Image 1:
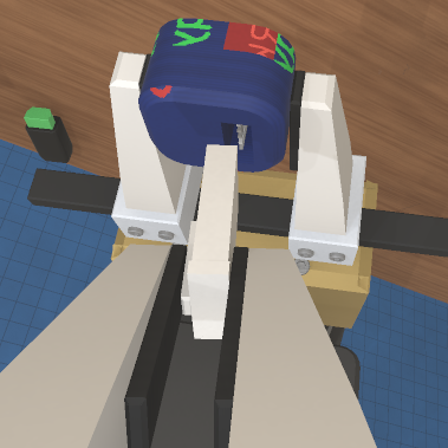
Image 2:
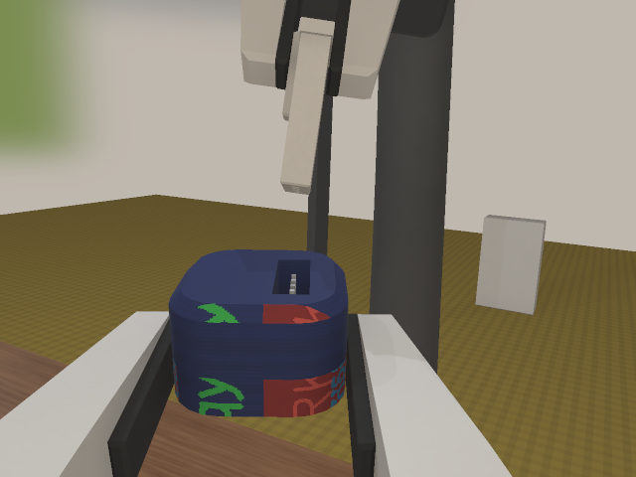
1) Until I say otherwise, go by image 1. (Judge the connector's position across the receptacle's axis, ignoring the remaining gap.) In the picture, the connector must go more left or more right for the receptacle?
More right

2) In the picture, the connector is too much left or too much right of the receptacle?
Too much left

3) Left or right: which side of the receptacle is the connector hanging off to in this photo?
left

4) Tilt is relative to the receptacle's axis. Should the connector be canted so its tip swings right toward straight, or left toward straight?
Right

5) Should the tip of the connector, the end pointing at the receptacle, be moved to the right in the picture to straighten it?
Yes

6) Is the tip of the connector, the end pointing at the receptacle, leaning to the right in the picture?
No

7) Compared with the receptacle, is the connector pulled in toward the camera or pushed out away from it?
Pulled in

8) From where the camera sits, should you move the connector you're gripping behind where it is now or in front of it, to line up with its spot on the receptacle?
Behind

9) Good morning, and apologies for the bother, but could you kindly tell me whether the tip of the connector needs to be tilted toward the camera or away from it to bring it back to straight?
Toward
